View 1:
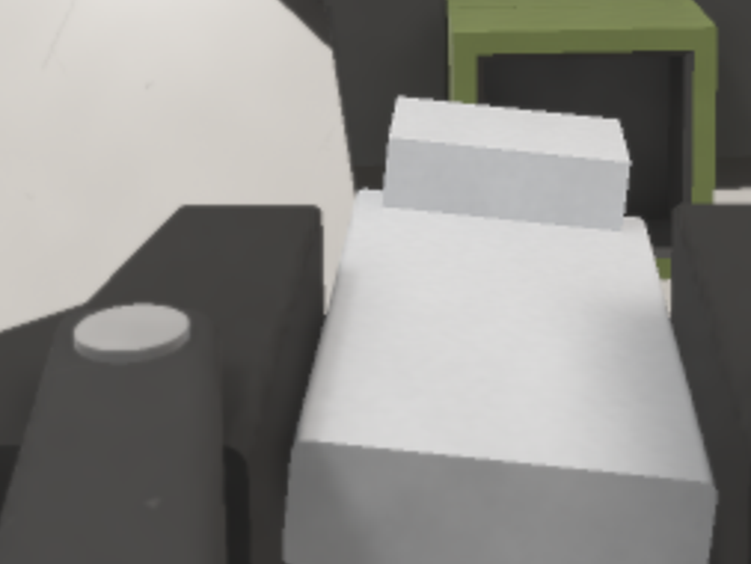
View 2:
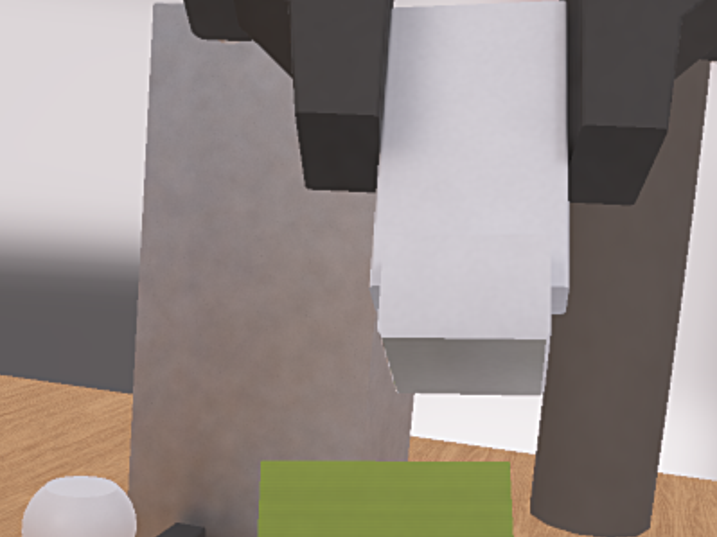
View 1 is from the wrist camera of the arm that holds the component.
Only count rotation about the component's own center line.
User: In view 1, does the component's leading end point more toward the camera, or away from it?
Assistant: Away
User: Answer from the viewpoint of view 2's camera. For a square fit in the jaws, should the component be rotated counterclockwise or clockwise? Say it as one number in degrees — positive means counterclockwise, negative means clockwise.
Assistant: -6
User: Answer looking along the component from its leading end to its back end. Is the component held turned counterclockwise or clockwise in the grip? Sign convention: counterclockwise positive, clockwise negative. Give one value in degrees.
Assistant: 6
